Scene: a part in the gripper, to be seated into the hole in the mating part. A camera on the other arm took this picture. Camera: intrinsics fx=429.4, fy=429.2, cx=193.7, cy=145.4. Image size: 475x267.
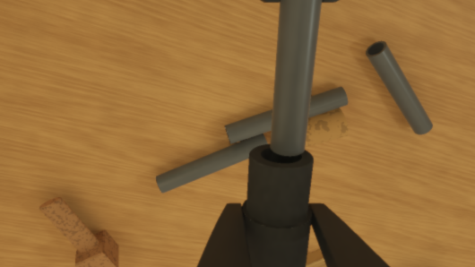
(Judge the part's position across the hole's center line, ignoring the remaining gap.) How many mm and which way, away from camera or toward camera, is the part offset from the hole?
5.1 mm away from the camera.
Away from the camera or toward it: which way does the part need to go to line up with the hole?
toward
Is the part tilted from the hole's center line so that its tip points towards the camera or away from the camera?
away
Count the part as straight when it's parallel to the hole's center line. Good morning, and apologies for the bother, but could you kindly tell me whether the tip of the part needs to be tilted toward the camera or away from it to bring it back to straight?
Toward
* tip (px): [287, 147]
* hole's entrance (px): [281, 155]
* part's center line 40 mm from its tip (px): [298, 29]
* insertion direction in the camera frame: [0.00, 0.92, 0.38]
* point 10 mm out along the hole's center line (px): [283, 126]
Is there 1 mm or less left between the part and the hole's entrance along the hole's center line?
yes
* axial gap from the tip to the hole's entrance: 0.9 mm
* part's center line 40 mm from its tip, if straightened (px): [298, 25]
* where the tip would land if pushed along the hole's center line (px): [287, 149]
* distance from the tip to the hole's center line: 5.4 mm
